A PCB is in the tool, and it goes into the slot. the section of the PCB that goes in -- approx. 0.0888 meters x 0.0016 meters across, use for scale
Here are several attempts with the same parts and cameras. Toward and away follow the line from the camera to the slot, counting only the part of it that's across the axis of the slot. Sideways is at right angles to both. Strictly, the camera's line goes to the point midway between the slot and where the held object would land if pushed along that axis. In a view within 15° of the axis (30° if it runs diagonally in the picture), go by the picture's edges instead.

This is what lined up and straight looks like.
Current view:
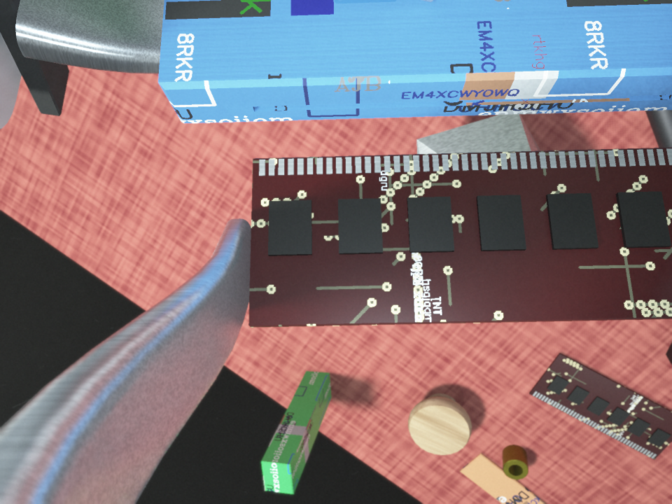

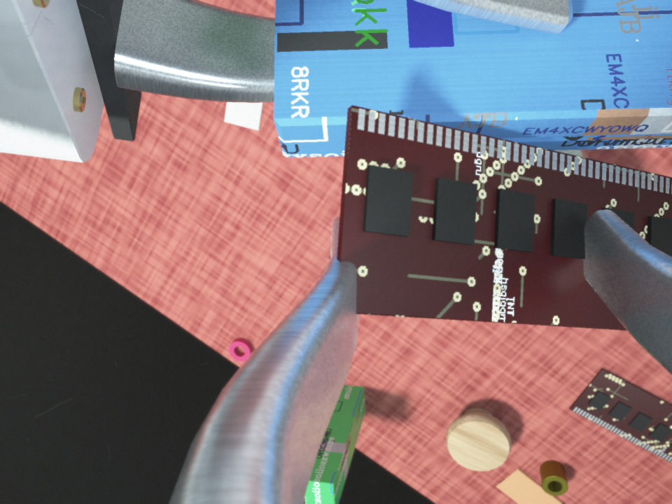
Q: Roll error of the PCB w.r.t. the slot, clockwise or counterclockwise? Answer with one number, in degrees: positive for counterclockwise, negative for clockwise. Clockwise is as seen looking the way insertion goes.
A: -27
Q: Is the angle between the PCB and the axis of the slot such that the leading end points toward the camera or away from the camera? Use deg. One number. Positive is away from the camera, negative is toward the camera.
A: -8
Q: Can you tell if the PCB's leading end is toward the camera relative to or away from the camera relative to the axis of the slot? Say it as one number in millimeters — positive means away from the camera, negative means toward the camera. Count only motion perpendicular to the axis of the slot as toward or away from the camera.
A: -4
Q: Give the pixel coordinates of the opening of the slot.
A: (582, 138)
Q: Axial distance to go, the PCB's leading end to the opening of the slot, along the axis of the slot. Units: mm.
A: 3 mm

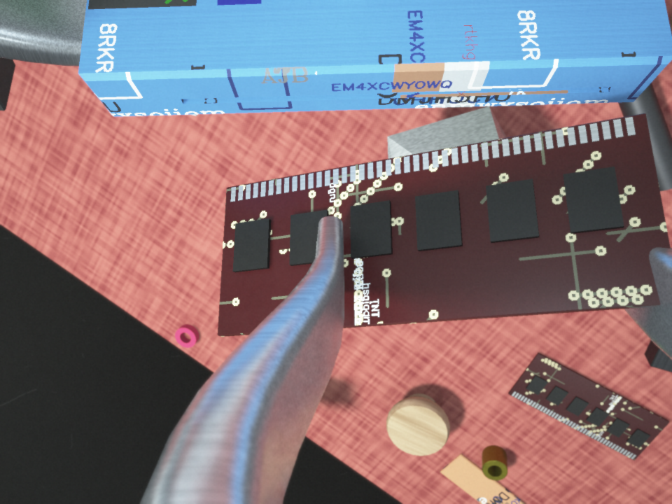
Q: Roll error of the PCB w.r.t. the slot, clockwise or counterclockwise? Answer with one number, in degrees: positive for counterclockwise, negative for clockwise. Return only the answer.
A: 21
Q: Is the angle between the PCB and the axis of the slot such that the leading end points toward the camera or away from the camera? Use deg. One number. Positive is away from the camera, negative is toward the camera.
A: 2
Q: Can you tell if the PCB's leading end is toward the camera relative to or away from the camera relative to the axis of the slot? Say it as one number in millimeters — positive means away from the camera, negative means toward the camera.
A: 5
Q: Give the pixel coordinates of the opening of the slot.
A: (394, 95)
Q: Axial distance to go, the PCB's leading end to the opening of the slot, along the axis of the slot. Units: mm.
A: 12 mm

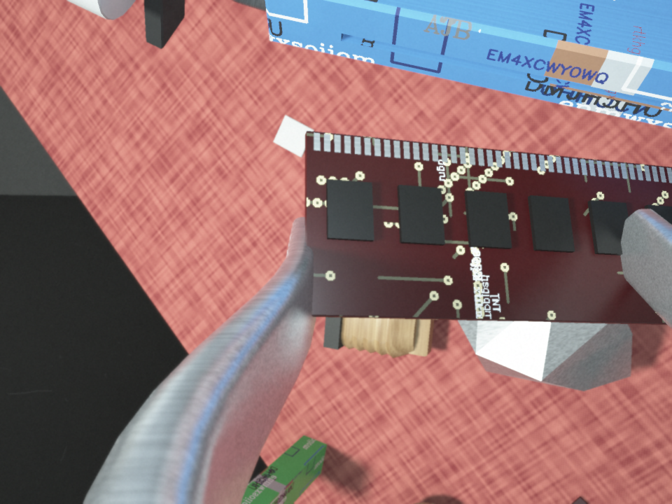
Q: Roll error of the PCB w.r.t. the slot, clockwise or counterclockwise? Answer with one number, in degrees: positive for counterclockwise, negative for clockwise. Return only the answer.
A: -16
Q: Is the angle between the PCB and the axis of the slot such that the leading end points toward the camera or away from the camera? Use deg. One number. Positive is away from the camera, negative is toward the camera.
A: -15
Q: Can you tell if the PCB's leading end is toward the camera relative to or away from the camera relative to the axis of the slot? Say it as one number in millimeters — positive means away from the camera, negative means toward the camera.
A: 6
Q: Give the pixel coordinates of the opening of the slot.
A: (545, 80)
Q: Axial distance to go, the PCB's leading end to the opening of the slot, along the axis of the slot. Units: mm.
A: 15 mm

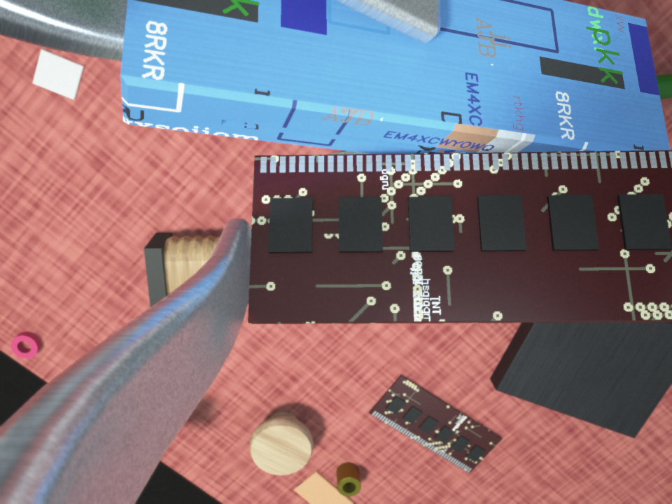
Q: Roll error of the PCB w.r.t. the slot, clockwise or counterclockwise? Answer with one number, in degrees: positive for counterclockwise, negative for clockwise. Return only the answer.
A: 19
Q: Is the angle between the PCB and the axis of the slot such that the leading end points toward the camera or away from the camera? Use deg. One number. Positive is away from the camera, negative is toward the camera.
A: 0
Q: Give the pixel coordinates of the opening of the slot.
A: (435, 149)
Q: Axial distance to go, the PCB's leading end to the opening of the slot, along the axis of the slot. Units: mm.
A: 1 mm

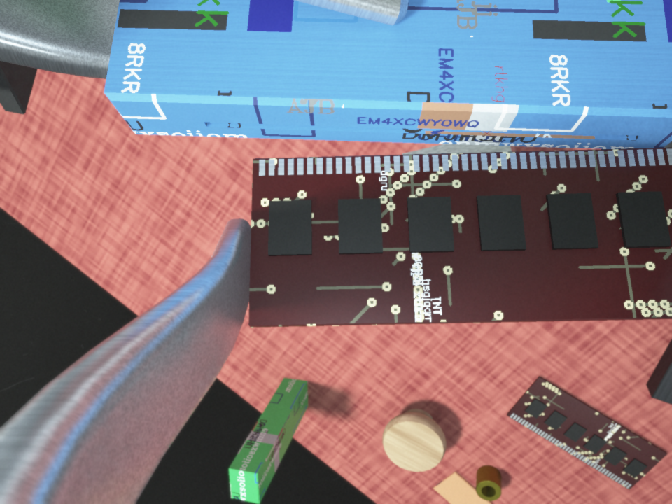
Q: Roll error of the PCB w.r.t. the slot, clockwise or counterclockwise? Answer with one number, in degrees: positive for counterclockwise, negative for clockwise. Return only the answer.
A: 1
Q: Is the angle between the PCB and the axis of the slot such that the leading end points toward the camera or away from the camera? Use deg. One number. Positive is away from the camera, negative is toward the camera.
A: -1
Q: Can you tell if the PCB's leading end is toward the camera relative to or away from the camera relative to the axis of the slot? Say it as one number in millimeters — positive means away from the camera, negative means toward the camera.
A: 4
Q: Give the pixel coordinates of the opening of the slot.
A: (419, 131)
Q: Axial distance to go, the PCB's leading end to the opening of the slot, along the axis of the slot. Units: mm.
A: 4 mm

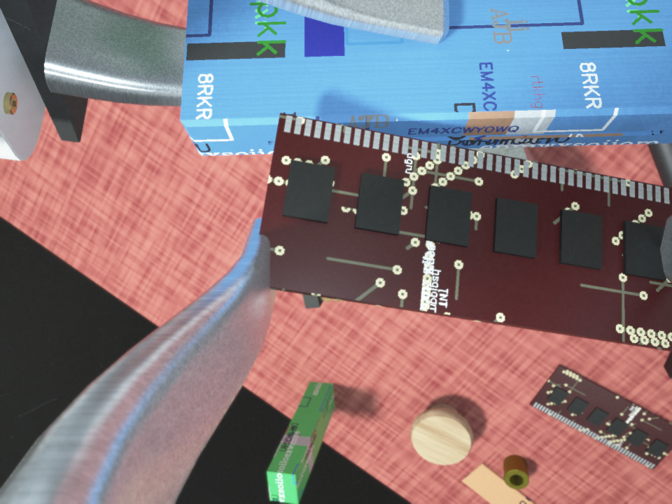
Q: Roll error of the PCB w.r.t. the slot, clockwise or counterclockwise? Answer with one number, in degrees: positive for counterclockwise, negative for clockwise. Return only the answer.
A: -11
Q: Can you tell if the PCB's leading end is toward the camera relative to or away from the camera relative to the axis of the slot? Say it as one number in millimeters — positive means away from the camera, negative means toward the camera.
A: -8
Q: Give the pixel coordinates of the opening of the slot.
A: (464, 138)
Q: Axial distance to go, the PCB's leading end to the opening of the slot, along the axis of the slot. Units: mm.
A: 8 mm

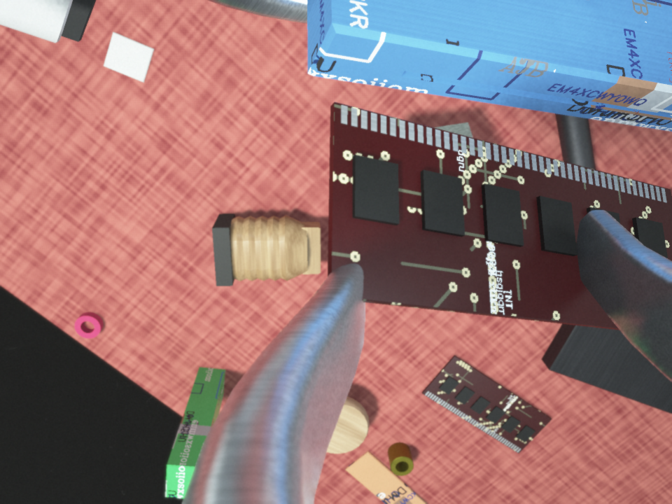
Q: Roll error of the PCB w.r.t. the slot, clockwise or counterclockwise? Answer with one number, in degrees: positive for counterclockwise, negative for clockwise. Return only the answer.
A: -8
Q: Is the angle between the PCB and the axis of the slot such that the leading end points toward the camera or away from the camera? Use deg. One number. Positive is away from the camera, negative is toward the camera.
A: 2
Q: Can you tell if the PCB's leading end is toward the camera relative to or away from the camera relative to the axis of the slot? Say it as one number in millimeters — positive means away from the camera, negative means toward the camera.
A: -9
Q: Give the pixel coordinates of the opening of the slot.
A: (589, 104)
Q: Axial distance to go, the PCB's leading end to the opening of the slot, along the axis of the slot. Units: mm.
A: 13 mm
